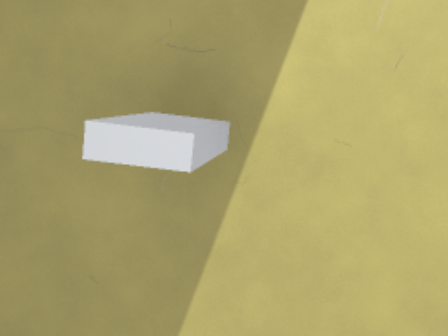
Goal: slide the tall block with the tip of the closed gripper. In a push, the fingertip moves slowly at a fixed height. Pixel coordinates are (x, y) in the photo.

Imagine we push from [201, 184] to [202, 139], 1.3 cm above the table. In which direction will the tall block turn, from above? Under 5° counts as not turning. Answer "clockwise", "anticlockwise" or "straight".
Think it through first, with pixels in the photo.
In the photo, it goes mostly up.
The center of mass is at [168, 137]. Projected to the push's height, it's at [183, 132].
The push's line passes right of the center of mass.
Pushing up, right of the center of mass, turns it counterclockwise.
Answer: anticlockwise
